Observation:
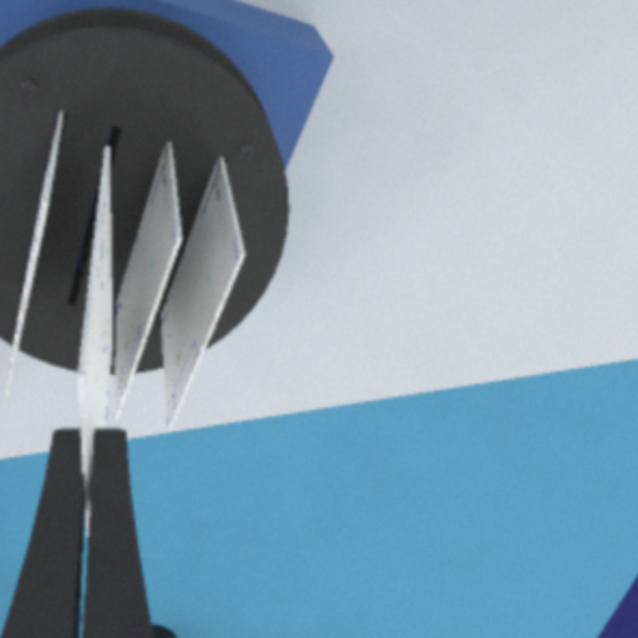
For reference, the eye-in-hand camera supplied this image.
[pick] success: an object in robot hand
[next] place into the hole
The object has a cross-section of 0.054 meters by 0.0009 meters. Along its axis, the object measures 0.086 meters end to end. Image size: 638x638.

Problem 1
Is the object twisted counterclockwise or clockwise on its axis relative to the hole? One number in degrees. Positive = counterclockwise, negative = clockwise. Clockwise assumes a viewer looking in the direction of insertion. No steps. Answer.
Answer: 15
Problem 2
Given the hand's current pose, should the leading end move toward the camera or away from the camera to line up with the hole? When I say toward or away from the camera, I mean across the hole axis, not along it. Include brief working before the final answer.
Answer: Leading end at (109, 251), hole at (92, 223)
Gap along the axis ≈ 25.5 mm
Pushed straight in, it lands at (110, 207)
Its miss has a component of 17.9 px toward the camera
Scale that way ≈ 3.33 px/mm
Offset = 17.9 / 3.33 = 5.4 mm
Answer: away
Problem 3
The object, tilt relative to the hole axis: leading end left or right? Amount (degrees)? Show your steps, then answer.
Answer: Leading end at (109, 251)
50 mm back along its center line: (98, 371)
If it were straight, that would be at (105, 366)
The difference has a component of 6.8 px left
At about 4.71 px/mm, that's 6.8 / 4.71 = 1.4 mm
Its back end leans asin(1.4 / 50) = 2° that way, so its leading end points right
Answer: 2 deg right
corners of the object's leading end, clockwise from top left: (105, 152), (109, 152), (112, 333), (109, 333)
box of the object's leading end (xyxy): [105, 152, 112, 333]
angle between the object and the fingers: 2 deg
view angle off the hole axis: 26 deg
